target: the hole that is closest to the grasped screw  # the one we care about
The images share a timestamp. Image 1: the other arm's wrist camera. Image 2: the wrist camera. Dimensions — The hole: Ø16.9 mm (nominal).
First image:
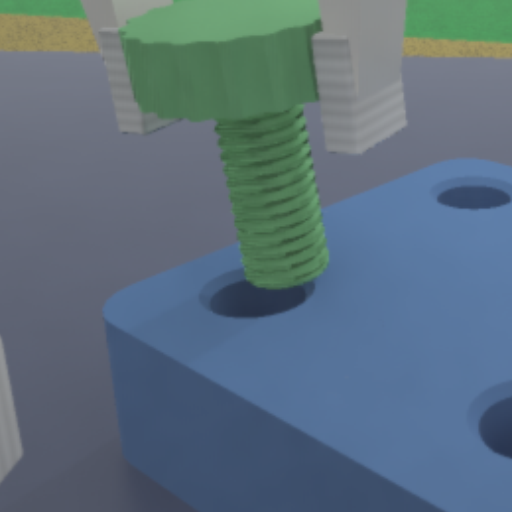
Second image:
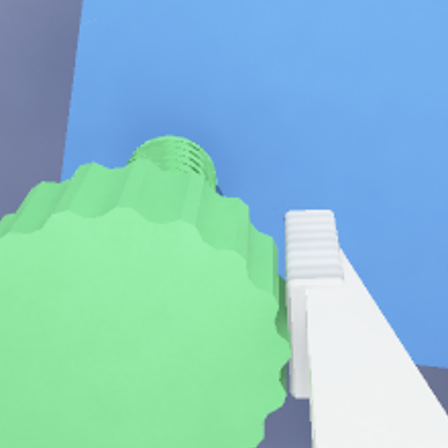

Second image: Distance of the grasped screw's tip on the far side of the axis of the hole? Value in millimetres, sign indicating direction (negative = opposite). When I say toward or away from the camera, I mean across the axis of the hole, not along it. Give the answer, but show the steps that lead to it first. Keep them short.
The second image: tip at (171, 176), hole at (170, 217)
The first image: tip at (288, 269), hole at (257, 290)
Let g be the gap along the axis, d the offset away from the second image's camera, and s the offset to the right in the second image
s ≈ -1.0 mm
In the second image it looks -6.9 mm out along the axis: 0.39 g + 0.92 d + 0.01 s = -6.9
In the first image it looks 3.3 mm out along the axis: 0.89 g - 0.27 d - 0.36 s = 3.3
Solving: g = 0.9 mm, d = -7.9 mm
So: -7.9

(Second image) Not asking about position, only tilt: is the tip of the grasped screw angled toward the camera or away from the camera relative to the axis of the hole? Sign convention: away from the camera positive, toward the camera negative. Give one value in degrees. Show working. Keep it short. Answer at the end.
If it were straight, the grasped screw would be seen about 20° from end-on
It's seen about 26° from end-on
Its rear end leans 26 - 20 = 6° away from the camera, so its tip points toward the camera
So: -6

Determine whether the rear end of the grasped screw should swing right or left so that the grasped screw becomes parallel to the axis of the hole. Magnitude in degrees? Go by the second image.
right, 3 degrees
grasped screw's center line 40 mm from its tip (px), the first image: (248, 62)
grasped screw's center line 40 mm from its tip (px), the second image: (131, 315)
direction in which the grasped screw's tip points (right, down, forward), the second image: [-0.03, -0.31, 0.95]
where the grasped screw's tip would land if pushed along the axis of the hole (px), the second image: (171, 174)
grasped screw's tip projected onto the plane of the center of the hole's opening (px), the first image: (288, 273)
